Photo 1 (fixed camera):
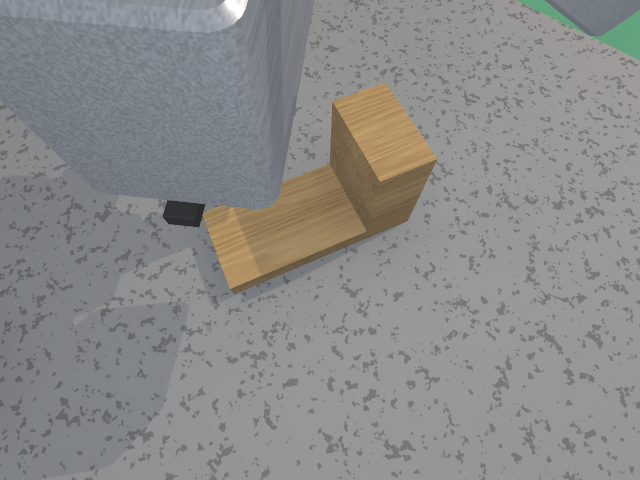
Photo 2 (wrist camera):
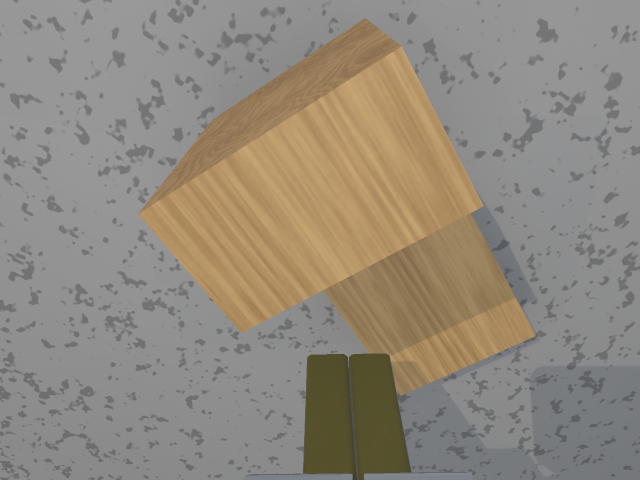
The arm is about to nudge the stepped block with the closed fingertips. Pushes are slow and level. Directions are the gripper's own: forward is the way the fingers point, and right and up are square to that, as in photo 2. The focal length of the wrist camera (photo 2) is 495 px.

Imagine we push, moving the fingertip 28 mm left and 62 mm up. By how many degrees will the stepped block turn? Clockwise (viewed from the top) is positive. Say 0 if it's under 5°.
31

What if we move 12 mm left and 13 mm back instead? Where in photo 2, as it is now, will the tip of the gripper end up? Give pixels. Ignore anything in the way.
(303, 409)

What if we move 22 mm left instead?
(265, 371)

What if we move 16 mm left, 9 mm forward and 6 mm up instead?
(287, 331)
